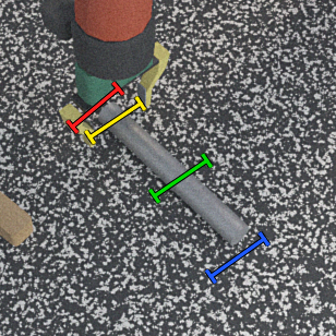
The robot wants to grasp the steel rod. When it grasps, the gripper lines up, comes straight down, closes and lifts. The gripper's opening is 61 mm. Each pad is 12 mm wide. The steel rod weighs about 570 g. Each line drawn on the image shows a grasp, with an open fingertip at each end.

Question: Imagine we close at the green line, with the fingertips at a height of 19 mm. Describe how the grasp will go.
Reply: It slips out of the fingers as they lift.
